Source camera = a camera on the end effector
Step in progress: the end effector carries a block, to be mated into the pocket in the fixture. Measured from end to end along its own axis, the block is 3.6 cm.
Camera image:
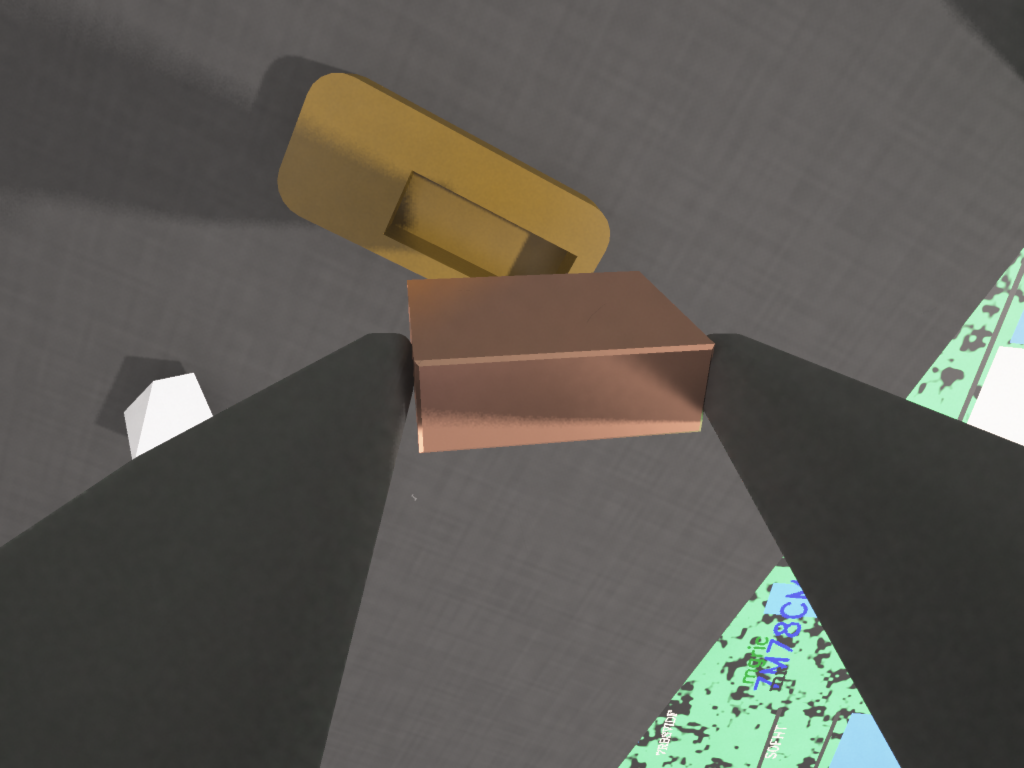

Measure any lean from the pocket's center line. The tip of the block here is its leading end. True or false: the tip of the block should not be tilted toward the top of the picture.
True
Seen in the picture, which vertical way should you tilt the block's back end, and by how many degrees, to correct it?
Up, 4°
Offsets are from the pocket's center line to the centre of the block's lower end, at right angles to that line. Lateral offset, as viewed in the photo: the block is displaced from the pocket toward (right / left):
Right
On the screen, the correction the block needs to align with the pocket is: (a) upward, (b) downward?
(a) upward
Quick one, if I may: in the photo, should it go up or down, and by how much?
Up, 2.6 mm
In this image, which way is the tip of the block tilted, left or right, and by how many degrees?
Left, 8 degrees
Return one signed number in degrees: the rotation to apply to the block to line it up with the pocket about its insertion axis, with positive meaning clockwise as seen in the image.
27
